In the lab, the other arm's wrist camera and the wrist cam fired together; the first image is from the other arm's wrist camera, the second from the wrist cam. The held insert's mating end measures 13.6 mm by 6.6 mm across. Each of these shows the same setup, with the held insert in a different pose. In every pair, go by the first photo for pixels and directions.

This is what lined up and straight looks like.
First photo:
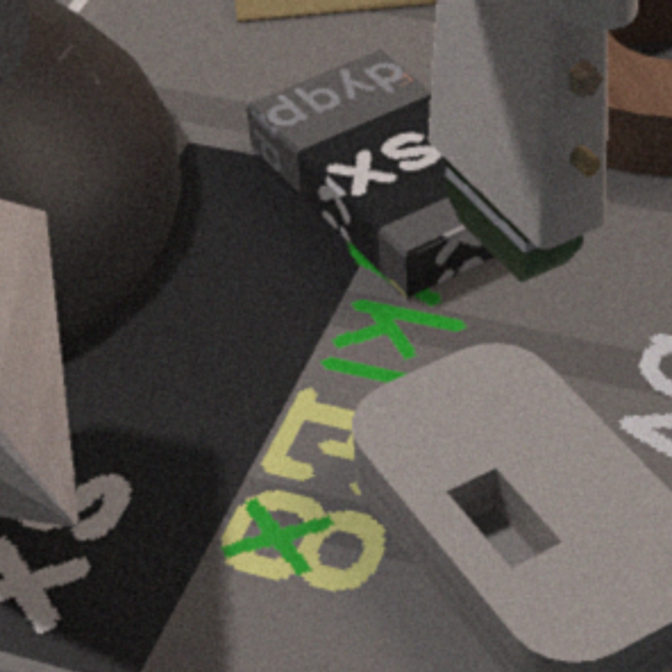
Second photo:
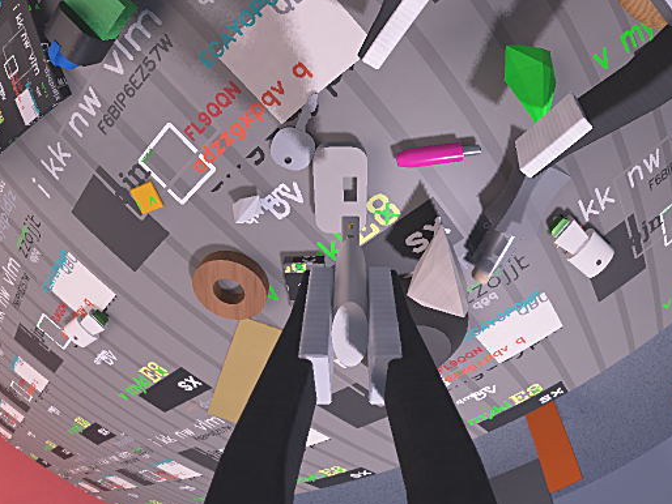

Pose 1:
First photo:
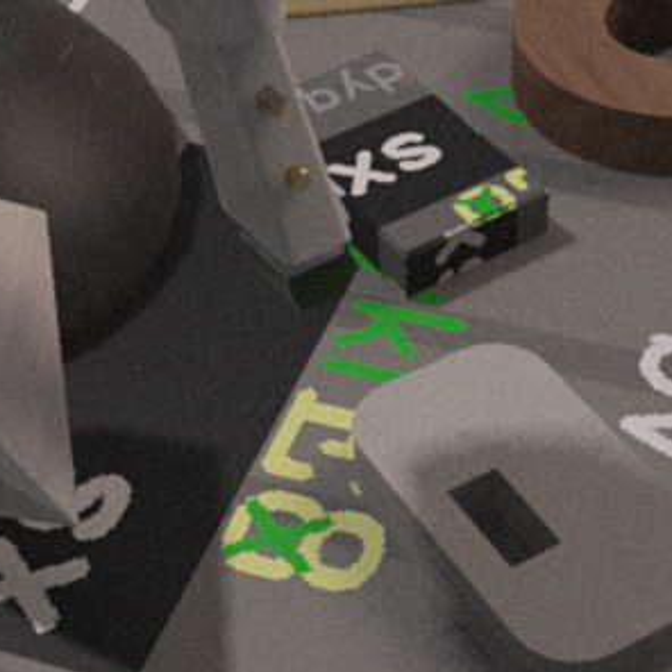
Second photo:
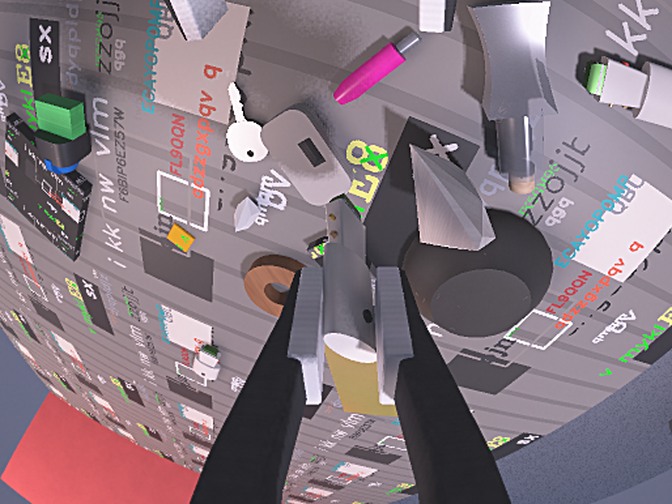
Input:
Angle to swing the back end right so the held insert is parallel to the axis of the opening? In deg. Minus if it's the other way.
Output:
+12

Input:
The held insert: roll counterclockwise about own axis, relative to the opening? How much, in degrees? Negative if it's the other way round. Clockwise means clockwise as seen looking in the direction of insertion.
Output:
-4

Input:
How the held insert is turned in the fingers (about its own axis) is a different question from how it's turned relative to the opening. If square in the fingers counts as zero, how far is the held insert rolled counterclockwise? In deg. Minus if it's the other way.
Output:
+29
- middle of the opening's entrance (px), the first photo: [503, 516]

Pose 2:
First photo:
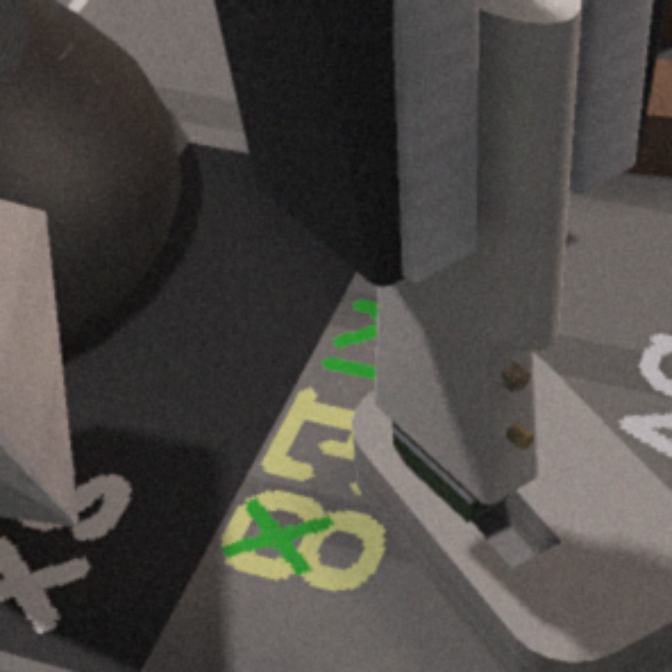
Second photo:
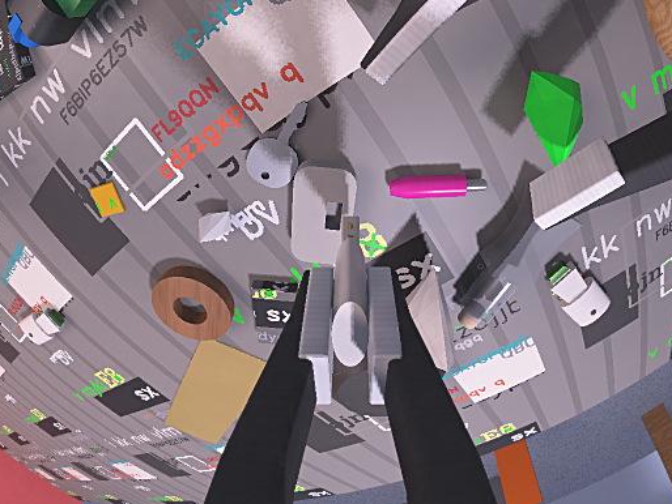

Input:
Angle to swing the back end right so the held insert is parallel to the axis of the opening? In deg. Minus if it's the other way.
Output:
0

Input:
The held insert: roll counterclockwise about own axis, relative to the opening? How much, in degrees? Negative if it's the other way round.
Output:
+6

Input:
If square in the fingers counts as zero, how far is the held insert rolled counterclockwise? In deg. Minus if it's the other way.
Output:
0
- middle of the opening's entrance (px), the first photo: [503, 516]
